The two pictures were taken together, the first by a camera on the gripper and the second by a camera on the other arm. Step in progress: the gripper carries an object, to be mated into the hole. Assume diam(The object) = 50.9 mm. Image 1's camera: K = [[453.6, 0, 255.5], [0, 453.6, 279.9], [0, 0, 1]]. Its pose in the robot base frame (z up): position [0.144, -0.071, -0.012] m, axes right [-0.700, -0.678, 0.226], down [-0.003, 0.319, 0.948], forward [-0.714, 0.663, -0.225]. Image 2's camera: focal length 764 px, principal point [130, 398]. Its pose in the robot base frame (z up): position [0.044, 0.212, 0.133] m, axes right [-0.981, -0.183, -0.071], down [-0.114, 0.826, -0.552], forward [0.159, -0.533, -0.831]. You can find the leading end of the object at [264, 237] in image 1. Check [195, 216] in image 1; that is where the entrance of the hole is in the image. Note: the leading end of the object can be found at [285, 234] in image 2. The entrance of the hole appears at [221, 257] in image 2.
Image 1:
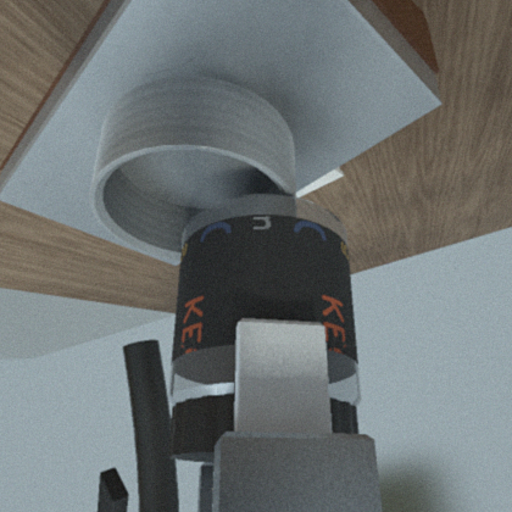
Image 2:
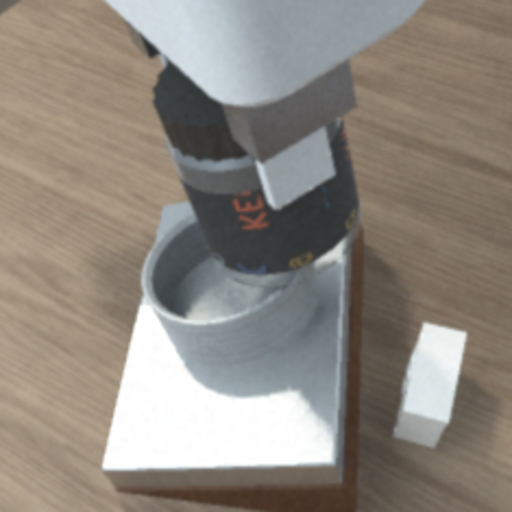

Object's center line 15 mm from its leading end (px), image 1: [264, 281]
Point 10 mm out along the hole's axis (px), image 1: [193, 246]
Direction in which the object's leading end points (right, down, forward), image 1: [0.01, -0.91, 0.42]
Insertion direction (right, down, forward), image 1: [0.00, -0.90, 0.43]
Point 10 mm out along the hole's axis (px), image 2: [212, 237]
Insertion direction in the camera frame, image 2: [0.37, 0.56, 0.74]
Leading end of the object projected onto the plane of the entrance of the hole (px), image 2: [285, 235]
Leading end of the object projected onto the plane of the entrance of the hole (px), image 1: [264, 235]

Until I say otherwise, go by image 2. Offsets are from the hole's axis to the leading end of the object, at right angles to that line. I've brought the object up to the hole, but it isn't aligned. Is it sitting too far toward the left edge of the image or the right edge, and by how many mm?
The right edge, 23.1 mm

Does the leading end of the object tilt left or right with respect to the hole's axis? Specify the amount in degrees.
0.3° right

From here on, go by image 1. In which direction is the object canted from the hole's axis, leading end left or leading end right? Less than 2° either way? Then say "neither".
neither
